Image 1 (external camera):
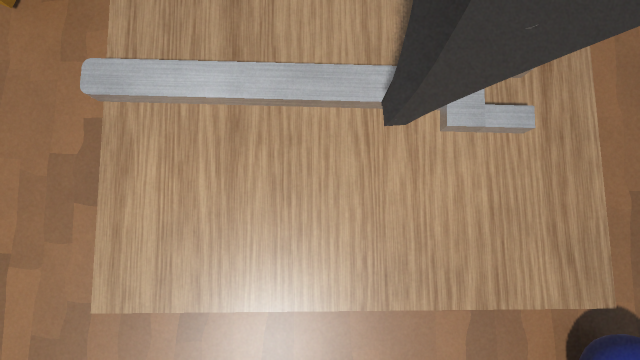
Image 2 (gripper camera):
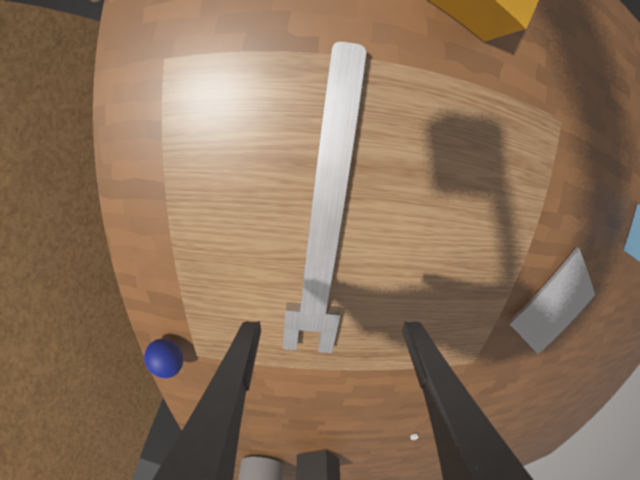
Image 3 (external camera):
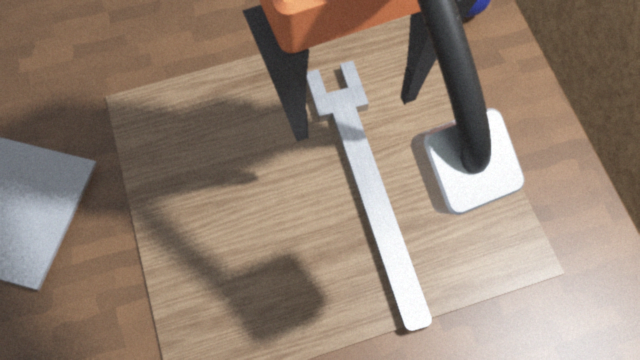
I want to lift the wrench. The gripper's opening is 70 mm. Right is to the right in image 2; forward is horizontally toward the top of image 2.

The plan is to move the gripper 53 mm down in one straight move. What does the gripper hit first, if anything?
Nothing

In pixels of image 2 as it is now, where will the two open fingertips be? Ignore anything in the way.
(274, 270) and (382, 271)

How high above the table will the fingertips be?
17 mm
